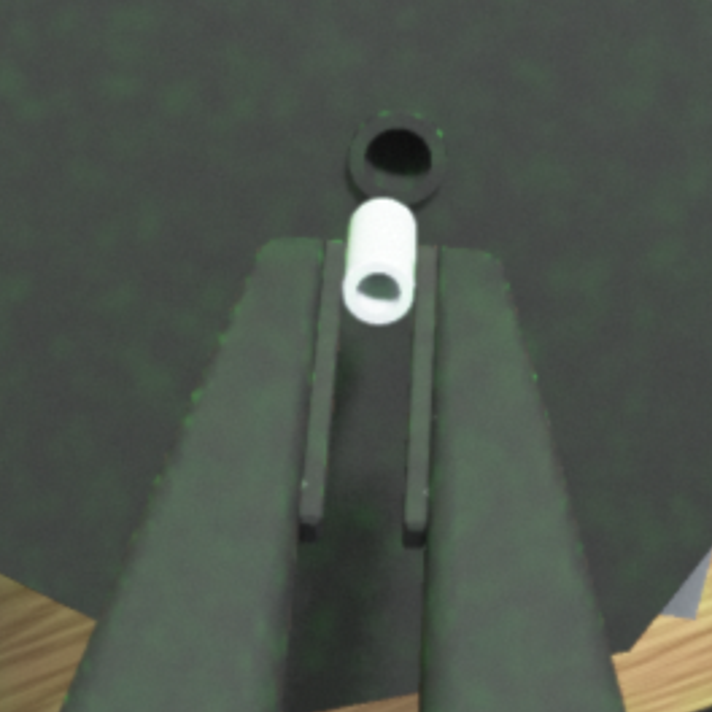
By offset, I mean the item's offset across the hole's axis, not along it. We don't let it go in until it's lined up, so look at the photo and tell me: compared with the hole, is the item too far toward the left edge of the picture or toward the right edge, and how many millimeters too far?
Toward the left edge, 1.2 mm
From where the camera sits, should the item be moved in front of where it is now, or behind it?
in front
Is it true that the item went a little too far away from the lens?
Yes
